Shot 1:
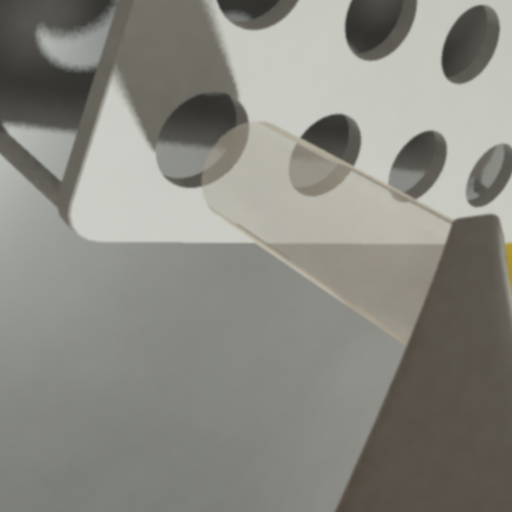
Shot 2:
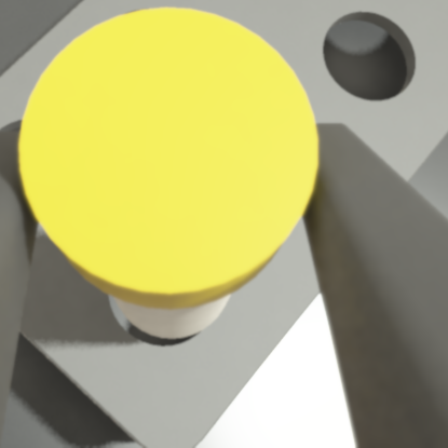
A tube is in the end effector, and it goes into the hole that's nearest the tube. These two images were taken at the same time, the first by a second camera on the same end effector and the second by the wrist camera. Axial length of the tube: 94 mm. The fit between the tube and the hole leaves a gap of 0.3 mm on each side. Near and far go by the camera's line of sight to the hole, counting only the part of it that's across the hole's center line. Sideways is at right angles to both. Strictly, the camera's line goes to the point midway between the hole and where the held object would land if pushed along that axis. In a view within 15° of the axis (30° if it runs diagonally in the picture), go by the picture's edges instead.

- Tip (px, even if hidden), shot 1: (249, 172)
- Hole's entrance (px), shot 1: (204, 140)
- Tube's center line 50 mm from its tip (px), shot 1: (387, 255)
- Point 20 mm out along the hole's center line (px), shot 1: (254, 178)
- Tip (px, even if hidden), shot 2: (171, 277)
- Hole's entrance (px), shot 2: (163, 289)
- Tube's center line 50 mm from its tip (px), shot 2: (170, 230)
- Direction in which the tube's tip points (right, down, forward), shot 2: [0.02, 0.31, 0.95]
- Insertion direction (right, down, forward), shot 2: [-0.14, 0.30, 0.94]
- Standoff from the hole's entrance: 18.4 mm
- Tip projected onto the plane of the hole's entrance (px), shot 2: (158, 289)
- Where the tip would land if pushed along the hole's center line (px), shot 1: (203, 137)
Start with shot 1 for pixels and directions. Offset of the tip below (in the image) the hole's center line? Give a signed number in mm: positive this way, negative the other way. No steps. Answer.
-0.5
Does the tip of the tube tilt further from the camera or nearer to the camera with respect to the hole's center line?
Further
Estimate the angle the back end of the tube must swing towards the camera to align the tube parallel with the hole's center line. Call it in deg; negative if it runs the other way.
-9
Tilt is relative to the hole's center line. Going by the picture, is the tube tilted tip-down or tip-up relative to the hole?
tip-down
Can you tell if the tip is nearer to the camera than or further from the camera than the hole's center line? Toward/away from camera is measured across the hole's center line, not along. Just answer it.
Nearer
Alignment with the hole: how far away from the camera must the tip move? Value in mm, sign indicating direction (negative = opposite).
1.0
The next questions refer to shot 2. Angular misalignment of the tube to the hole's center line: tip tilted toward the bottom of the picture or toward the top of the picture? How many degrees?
0 degrees
